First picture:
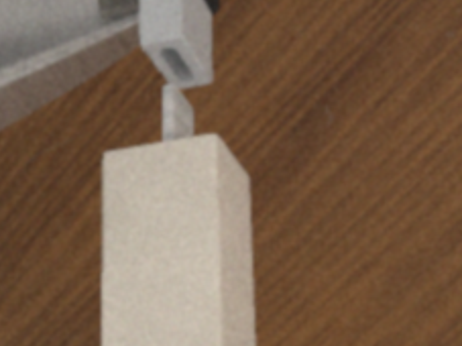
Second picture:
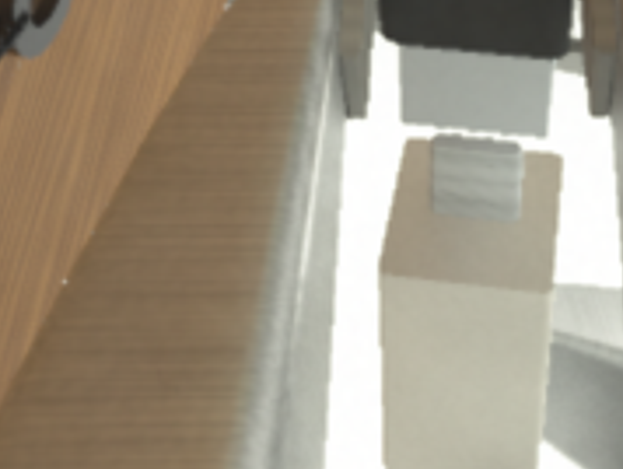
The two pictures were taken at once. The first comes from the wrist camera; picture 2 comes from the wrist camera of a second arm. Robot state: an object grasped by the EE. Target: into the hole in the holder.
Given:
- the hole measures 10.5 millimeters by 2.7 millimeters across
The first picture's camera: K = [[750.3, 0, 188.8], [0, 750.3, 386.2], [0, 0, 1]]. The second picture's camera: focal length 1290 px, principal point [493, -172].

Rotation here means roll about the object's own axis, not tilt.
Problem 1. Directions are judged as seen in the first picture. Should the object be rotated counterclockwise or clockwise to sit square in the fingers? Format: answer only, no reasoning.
Clockwise

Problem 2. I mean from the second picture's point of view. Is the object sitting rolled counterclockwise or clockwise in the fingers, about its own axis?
Clockwise

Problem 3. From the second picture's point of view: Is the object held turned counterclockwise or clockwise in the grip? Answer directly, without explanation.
Clockwise

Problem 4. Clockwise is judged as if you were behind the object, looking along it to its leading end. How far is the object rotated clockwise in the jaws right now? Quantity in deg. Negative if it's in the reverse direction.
-21
